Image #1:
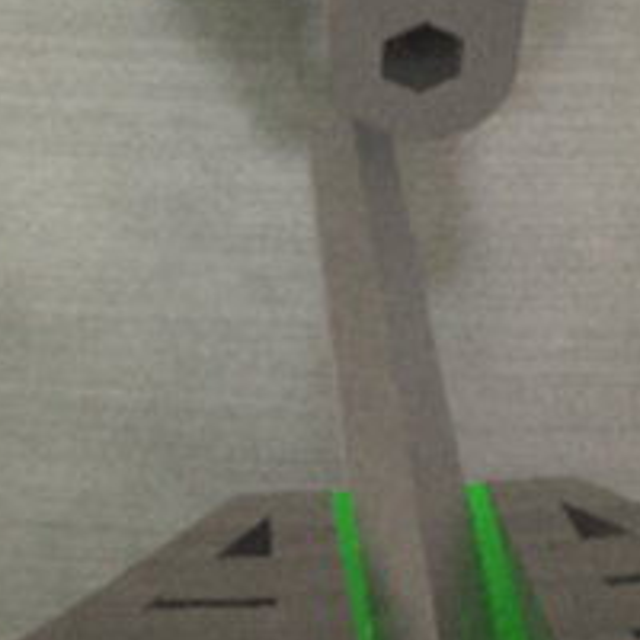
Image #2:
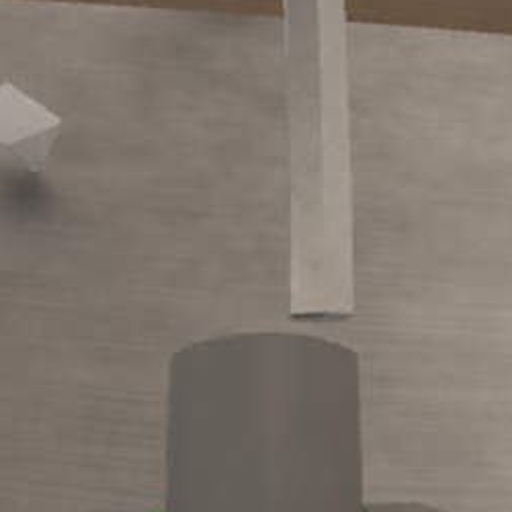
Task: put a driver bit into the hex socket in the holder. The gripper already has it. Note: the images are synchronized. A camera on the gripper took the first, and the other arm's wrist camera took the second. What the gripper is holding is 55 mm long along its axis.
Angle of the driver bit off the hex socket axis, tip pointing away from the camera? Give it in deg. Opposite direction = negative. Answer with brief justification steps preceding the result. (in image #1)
Tip at [349, 153]
30 mm back along its center line: [393, 428]
If it were straight, that would be at [387, 509]
The difference has a component of 67.8 px towards the camera
At about 9.99 px/mm, that's 67.8 / 9.99 = 6.8 mm
Its tail end leans asin(6.8 / 30) = 13° that way, so its tip points away from the camera
Final answer: 13

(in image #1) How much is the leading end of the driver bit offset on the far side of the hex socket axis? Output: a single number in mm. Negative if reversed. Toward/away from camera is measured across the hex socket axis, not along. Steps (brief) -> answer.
Image #1: tip at [349, 153], hex socket at [422, 58]
Image #2: tip at [319, 320], hex socket at [256, 405]
Let g be the gap along the axis, d the offset away from image #1's camera, and s the offset to the right in image #1
s ≈ -6.2 mm
In image #1 it looks 5.7 mm out along the axis: 0.66 g + 0.75 d + 0.03 s = 5.7
In image #2 it looks 7.9 mm out along the axis: 0.97 g - 0.25 d + 0.05 s = 7.9
Solving: g = 8.5 mm, d = 0.3 mm
Final answer: 0.3

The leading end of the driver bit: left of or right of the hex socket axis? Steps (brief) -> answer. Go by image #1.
Tip at [349, 153], hex socket at [422, 58]
Gap along the axis ≈ 8.6 mm
Pushed straight in, it lands at [340, 73]
Its miss has a component of 83.1 px left
Scale that way ≈ 13.47 px/mm
Offset = 83.1 / 13.47 = 6.2 mm
Final answer: Left

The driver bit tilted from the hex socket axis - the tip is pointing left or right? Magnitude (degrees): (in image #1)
2° left
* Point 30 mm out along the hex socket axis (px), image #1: [475, 375]
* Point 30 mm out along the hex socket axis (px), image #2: [253, 115]
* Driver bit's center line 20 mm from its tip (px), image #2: [317, 115]
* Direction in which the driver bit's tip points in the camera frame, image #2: [-0.03, 0.94, -0.33]
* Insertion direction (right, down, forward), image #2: [-0.04, 0.84, -0.54]
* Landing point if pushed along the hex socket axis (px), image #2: [322, 408]

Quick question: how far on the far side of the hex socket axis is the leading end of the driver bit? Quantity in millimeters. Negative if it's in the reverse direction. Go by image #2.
1.8

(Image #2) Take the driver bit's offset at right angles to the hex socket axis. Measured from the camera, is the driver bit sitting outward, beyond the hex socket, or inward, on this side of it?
Outward
